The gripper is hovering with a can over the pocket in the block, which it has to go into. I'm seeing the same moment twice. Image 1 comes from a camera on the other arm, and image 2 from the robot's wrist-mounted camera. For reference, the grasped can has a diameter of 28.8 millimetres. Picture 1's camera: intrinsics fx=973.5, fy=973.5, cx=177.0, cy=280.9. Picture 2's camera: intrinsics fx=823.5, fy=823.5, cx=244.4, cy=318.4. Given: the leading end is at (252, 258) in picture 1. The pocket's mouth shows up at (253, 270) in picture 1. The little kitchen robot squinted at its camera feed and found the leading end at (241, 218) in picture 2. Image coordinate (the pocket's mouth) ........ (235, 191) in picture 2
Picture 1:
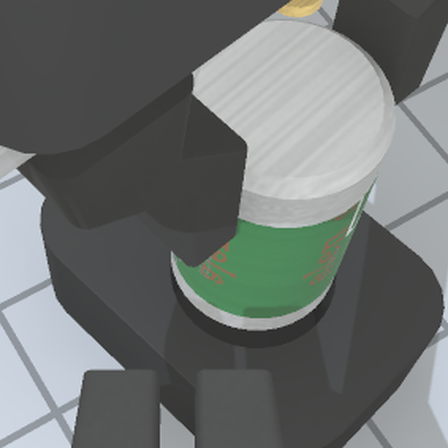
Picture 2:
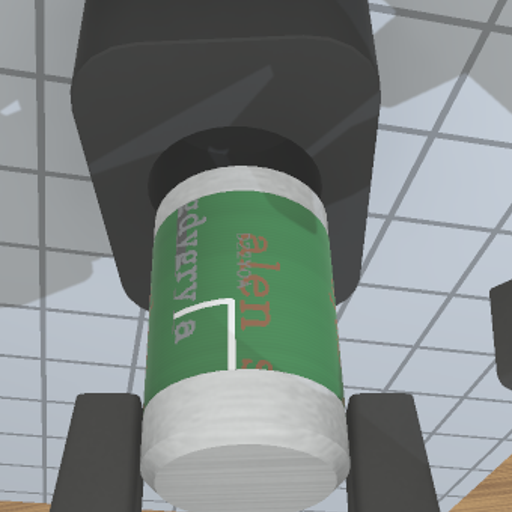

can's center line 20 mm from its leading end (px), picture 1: (265, 202)
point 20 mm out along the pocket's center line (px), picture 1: (265, 216)
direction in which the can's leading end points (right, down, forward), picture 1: [-0.03, 0.42, 0.91]
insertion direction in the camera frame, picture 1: [-0.03, 0.44, 0.90]
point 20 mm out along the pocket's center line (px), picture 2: (235, 284)
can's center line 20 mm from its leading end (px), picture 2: (242, 315)
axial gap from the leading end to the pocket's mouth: 6.1 mm
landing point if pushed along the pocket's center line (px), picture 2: (240, 192)
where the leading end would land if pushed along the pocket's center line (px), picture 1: (248, 273)
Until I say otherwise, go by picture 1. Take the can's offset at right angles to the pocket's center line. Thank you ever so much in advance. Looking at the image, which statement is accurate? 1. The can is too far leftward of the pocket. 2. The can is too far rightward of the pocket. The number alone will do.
1
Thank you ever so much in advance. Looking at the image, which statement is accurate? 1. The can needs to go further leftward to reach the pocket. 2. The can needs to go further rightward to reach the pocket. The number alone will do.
2
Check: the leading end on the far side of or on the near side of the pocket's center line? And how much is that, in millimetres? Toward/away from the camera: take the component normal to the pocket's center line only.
0.8 mm to the near side
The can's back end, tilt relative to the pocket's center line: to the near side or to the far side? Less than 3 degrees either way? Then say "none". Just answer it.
none
